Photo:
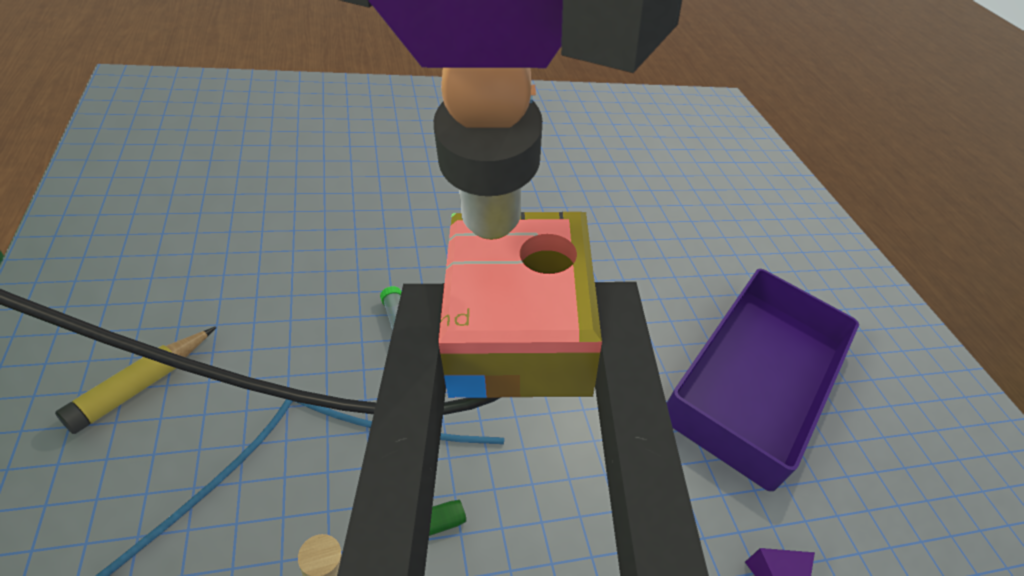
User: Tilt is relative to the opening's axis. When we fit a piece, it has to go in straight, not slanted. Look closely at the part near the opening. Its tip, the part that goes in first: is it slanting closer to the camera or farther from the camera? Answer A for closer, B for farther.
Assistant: B
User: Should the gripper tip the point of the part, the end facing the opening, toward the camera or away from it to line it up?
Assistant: Toward the camera
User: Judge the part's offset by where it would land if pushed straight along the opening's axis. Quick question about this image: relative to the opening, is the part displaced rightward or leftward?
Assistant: It's displaced leftward.
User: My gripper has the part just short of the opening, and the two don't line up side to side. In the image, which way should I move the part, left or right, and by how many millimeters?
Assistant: Right, 14 mm
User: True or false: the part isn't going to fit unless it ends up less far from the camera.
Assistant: True
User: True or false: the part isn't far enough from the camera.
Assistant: False
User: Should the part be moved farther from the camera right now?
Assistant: No
